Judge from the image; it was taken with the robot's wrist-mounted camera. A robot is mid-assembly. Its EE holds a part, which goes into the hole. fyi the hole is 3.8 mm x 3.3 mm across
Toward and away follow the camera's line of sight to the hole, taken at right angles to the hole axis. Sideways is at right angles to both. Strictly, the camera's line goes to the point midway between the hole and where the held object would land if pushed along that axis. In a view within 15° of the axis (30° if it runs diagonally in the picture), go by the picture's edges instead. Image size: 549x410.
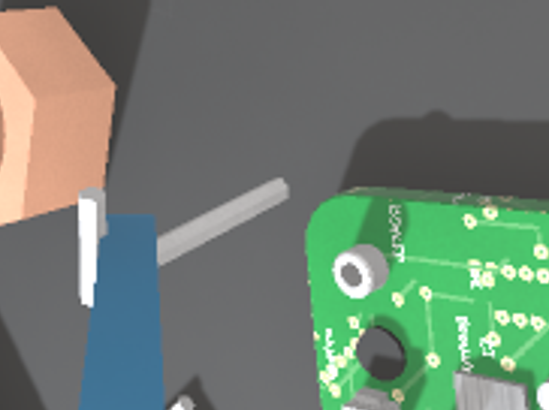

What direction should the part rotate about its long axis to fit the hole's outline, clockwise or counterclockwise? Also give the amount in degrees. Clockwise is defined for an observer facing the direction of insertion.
Unclear from this view: somewhere between 7 deg clockwise and 32 deg counterclockwise. I'd look again from closer, or from another side.
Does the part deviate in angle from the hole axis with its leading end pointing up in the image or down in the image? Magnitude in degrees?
Up, 5 deg
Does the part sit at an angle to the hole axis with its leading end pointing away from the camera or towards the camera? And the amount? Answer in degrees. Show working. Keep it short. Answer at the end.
Leading end at [281, 188]
30 mm back along its center line: [103, 279]
If it were straight, that would be at [120, 243]
The difference has a component of 32.2 px away from the camera
At about 6.23 px/mm, that's 32.2 / 6.23 = 5.2 mm
Its rear end leans asin(5.2 / 30) = 10° that way, so its leading end points towards the camera
Answer: Towards, 10 deg
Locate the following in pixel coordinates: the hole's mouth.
[351, 275]
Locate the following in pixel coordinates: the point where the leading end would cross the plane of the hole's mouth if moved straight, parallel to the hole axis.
[338, 168]
